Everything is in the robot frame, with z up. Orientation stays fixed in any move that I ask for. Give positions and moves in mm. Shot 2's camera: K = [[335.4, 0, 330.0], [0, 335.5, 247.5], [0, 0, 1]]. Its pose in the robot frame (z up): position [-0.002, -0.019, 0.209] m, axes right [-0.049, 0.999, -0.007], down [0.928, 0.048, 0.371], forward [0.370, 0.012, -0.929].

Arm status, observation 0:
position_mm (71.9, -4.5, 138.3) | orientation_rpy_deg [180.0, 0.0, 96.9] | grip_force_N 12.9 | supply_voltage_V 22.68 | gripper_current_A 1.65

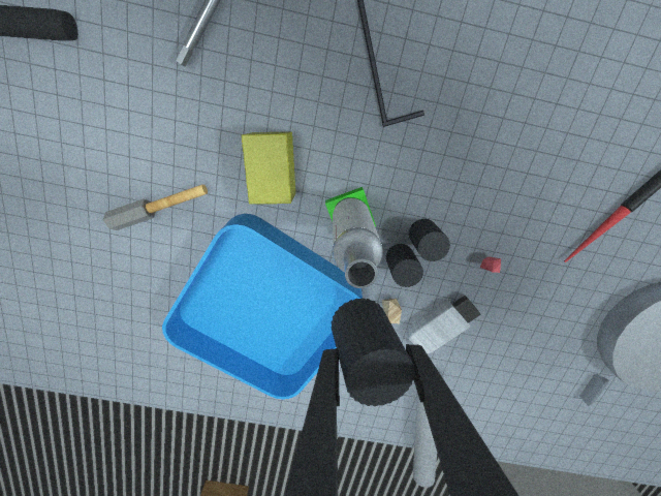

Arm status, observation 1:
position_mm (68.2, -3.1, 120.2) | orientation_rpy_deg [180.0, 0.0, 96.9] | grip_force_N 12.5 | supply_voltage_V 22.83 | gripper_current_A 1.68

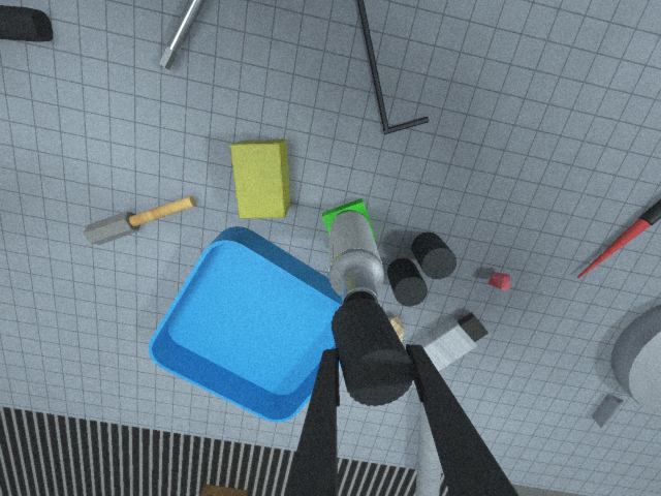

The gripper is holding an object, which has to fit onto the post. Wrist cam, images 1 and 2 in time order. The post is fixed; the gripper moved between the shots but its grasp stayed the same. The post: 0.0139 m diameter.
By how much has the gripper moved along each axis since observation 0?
(-3.7, 1.4, -18.1)
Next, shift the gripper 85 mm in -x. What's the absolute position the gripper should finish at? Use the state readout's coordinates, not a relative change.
(-16.8, -3.1, 120.2)
